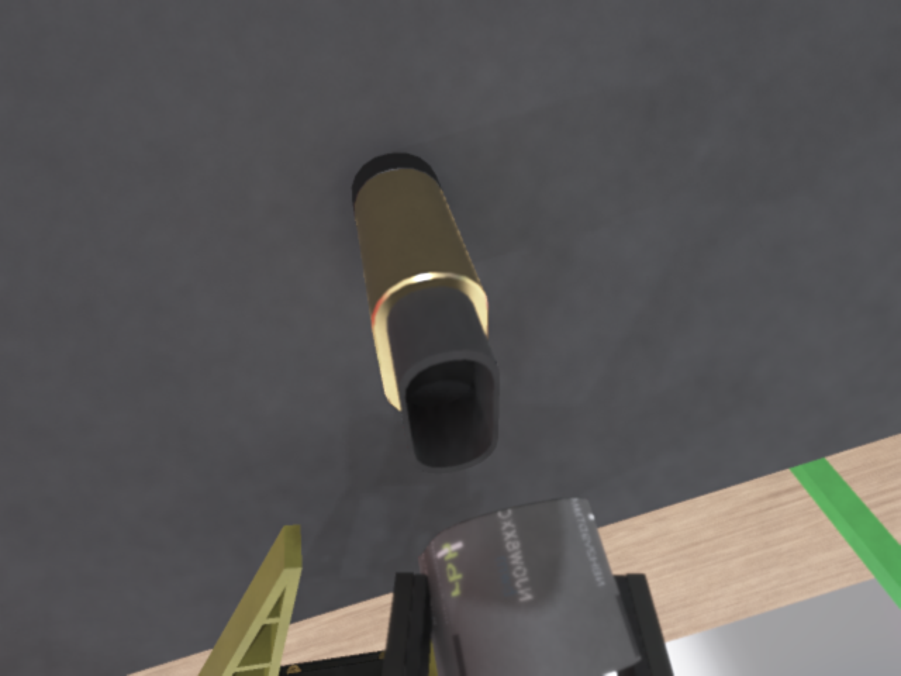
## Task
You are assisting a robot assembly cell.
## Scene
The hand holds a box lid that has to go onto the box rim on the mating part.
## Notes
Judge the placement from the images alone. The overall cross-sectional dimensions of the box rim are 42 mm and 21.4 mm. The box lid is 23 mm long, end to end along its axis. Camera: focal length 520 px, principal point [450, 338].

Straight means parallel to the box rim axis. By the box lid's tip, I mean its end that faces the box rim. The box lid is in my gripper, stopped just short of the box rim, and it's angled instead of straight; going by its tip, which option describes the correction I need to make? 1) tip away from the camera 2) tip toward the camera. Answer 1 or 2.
1
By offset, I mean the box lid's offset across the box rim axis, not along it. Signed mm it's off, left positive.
-2.3 mm
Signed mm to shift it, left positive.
2.3 mm
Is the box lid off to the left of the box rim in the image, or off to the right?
It's off to the right.
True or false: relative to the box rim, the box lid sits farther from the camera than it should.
True
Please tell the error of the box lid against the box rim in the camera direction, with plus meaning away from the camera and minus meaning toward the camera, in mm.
+2.8 mm
